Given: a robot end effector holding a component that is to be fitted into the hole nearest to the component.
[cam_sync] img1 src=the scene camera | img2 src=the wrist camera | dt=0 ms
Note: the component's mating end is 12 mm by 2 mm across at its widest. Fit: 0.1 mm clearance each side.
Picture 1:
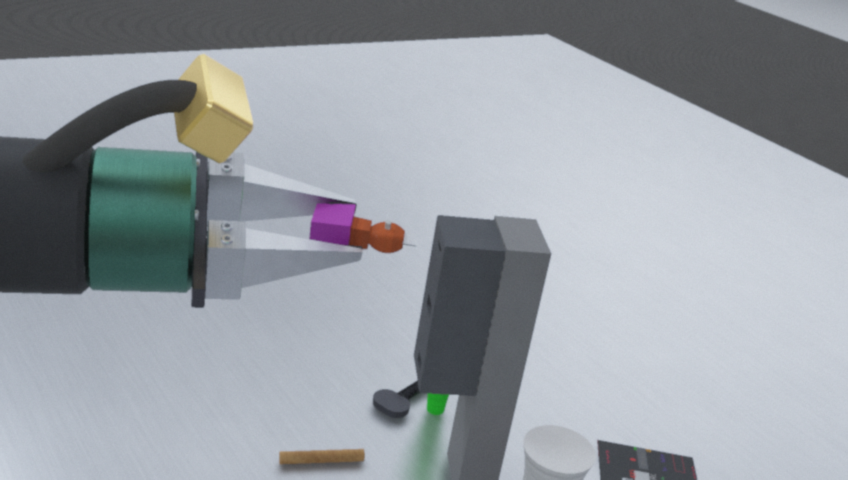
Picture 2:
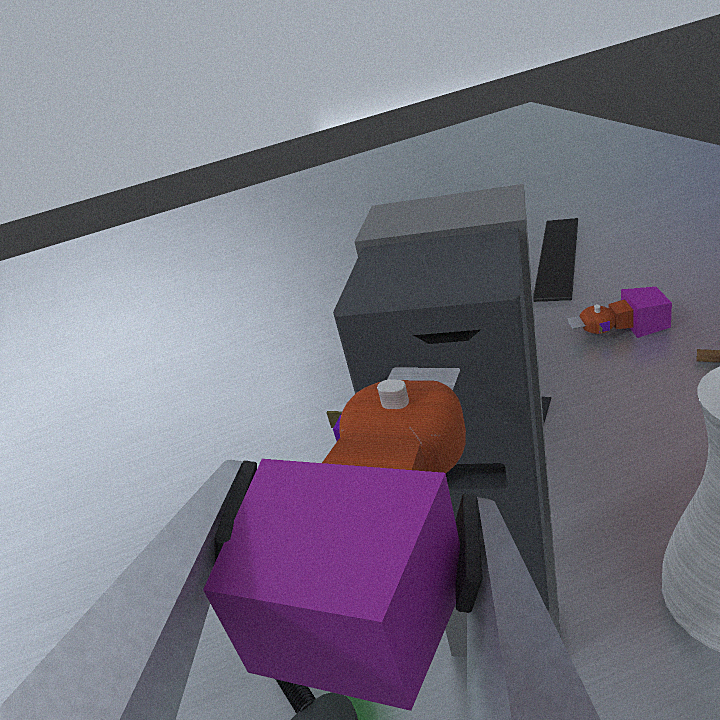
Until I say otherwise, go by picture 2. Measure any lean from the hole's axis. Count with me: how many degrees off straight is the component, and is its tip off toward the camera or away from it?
3 degrees, toward the camera.

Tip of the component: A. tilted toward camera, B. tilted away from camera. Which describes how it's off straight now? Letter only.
A

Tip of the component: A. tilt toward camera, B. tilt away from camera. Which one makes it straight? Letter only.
B

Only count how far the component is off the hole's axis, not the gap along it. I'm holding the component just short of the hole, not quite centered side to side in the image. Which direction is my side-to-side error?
Leftward.

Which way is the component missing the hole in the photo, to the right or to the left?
It's missing it to the left.

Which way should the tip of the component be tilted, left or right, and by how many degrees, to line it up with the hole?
Left, 8 degrees

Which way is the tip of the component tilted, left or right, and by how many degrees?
Right, 8 degrees
